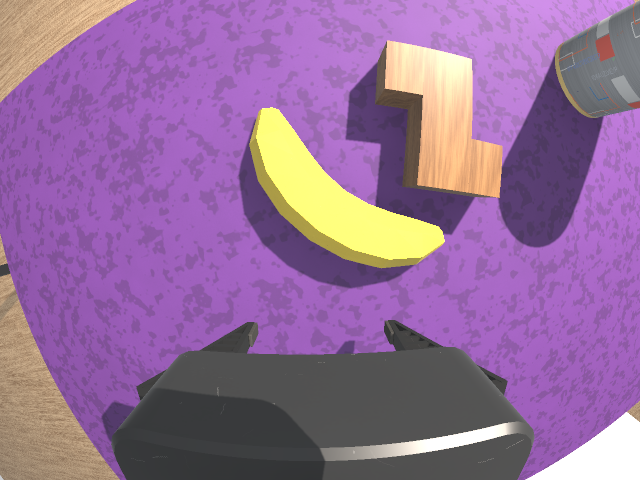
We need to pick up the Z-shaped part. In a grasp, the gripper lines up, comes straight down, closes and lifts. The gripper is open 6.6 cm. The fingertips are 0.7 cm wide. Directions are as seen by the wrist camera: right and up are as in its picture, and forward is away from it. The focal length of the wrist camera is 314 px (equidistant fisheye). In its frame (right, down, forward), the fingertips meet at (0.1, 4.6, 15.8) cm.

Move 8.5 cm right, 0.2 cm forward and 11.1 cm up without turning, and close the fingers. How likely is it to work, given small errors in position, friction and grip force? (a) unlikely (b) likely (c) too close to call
c

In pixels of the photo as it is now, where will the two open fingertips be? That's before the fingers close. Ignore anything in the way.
(414, 122) and (512, 132)

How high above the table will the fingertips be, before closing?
1.2 cm
